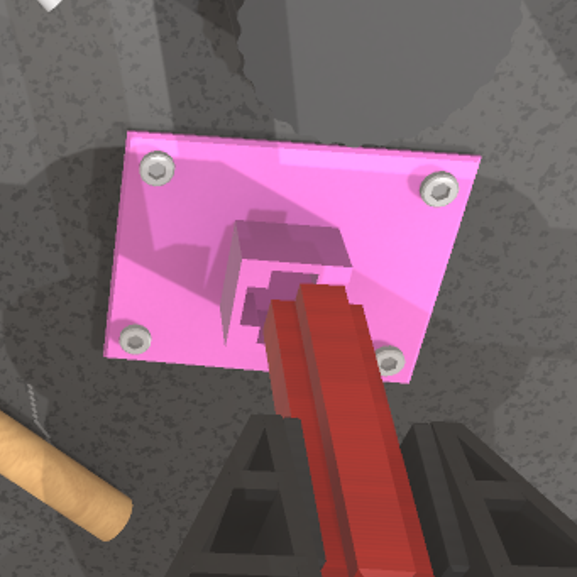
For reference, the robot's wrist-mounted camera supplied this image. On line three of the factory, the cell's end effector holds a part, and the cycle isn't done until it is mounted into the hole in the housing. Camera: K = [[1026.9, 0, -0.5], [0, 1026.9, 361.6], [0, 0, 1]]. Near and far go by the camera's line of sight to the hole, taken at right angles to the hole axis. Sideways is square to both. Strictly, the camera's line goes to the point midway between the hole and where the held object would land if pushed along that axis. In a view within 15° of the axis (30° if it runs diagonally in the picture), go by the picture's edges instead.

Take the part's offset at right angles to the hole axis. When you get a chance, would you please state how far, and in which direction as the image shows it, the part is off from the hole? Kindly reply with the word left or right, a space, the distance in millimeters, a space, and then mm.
right 3.3 mm
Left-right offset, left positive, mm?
-3.3 mm
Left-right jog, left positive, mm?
3.3 mm
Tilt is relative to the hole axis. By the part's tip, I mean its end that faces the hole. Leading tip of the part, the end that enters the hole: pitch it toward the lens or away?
Away
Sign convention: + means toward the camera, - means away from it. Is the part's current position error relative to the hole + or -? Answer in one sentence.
The error is +.
